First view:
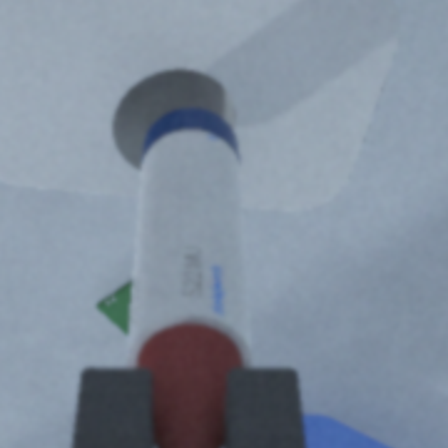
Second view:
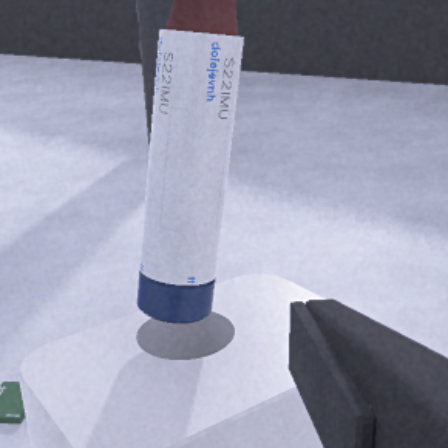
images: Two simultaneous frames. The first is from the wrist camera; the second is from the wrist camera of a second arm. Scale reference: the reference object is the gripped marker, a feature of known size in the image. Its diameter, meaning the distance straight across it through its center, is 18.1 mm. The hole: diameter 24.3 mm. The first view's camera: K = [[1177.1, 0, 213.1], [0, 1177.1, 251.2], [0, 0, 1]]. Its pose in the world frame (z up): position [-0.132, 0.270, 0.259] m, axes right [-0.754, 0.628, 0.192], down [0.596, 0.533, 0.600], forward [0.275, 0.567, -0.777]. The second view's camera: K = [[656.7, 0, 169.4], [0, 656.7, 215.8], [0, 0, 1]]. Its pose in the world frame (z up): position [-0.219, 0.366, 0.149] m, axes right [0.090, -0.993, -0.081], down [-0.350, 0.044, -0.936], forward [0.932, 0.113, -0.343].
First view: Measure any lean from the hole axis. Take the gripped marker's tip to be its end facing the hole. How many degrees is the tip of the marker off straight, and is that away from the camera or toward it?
6°, away from the camera

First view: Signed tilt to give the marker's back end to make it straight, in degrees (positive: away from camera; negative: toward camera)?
+6°

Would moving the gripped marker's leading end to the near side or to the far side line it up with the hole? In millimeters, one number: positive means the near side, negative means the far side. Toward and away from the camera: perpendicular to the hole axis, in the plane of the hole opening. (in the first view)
1.7

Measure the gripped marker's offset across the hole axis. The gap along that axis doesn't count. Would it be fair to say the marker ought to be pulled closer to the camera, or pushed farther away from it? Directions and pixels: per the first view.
pulled

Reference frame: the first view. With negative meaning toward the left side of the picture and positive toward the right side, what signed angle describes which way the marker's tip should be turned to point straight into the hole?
-9°
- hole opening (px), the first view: (174, 124)
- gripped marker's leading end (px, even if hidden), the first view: (191, 148)
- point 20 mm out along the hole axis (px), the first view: (192, 182)
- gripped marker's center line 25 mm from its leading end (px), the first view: (190, 218)
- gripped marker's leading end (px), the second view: (173, 309)
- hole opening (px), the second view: (185, 332)
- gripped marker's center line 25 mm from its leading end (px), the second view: (184, 209)
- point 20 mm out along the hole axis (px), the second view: (179, 258)
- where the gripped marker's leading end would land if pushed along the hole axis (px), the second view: (176, 334)
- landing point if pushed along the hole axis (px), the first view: (184, 128)

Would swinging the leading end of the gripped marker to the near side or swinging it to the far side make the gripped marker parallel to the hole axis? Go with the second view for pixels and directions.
far side

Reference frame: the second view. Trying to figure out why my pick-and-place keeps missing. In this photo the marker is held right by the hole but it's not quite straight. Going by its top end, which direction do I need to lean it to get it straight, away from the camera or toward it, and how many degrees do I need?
Toward the camera, 4°
